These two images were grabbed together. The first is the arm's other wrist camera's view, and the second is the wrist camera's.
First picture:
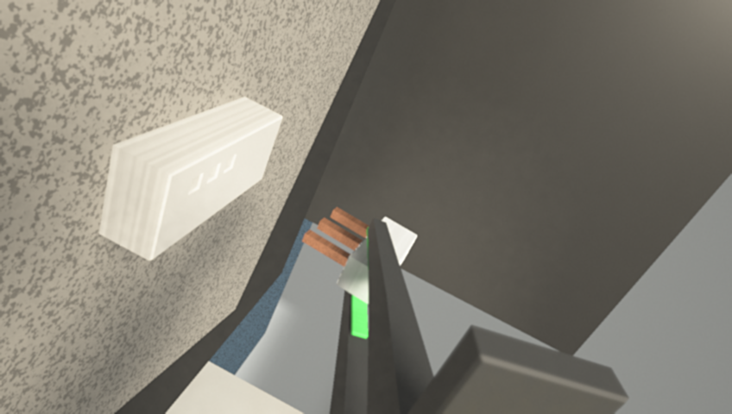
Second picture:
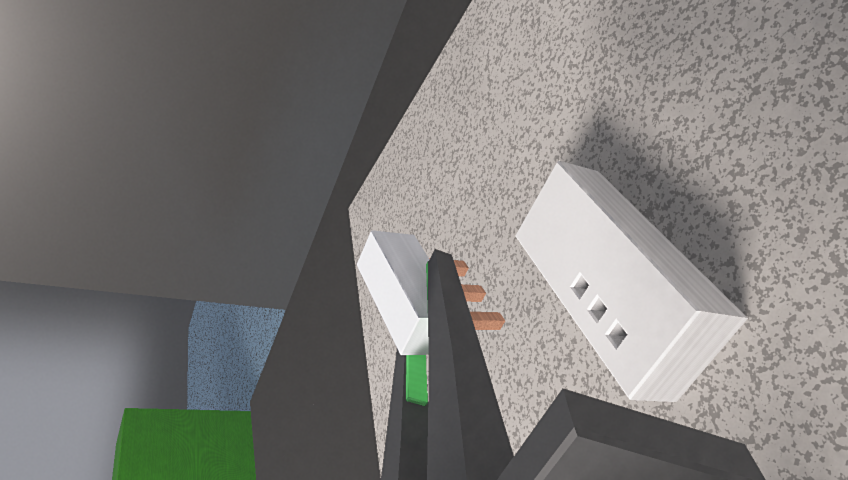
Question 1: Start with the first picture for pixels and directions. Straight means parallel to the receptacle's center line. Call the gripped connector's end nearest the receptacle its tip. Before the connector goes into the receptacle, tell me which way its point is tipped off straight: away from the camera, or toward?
Away

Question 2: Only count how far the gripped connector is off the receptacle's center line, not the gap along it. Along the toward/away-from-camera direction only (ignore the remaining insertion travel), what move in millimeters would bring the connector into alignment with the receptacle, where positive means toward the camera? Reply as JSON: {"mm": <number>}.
{"mm": 1}

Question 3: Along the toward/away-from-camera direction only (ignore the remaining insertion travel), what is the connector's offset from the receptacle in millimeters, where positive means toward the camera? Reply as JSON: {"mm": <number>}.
{"mm": -1}

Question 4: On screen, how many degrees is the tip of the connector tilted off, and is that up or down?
3.2°, up

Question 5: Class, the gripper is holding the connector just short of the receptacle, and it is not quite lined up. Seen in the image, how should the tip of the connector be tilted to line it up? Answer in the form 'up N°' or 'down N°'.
down 3.2°

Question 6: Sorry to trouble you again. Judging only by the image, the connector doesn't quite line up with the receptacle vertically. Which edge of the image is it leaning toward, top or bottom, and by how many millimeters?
Top, 2 mm

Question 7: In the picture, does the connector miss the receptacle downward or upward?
It misses upward in the picture.
